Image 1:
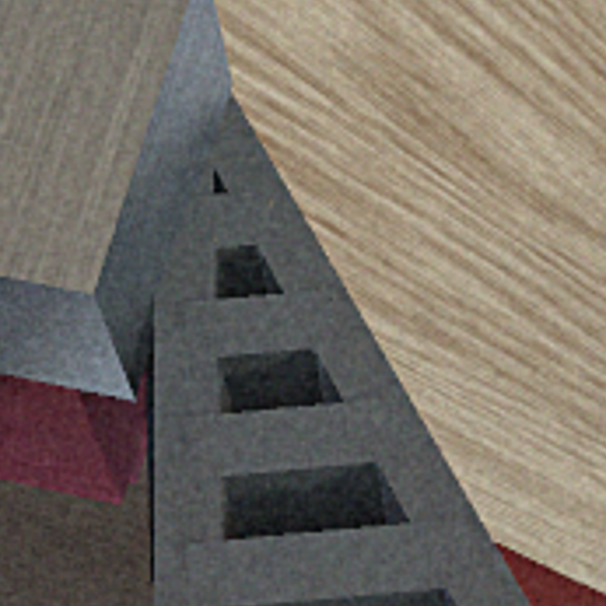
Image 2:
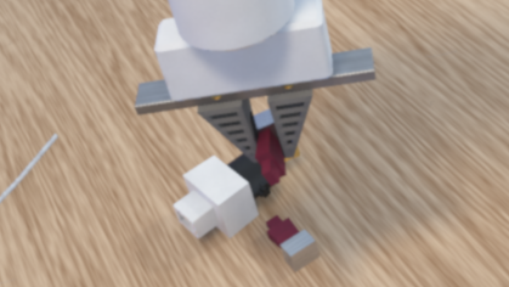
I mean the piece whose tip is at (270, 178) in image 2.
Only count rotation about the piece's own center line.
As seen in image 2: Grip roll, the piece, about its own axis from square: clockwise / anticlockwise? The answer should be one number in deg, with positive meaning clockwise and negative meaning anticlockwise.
-18

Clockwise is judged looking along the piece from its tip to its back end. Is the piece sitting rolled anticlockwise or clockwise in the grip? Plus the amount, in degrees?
Anticlockwise, 18°
